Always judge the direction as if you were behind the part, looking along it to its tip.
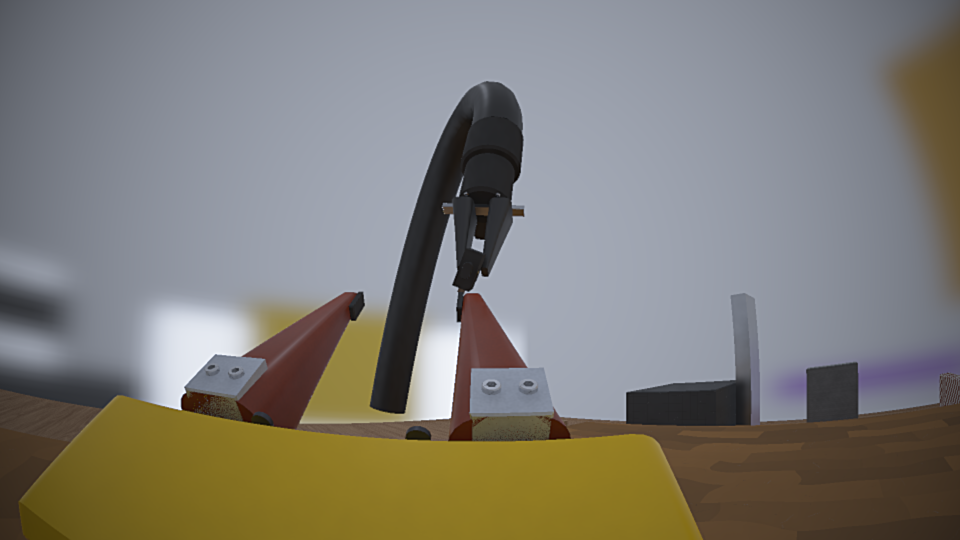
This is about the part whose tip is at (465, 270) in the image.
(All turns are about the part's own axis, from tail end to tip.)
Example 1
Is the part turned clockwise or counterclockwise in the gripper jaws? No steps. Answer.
Counterclockwise
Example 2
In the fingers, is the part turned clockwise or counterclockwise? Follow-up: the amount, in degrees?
19° counterclockwise
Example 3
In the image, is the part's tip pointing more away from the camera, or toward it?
Toward
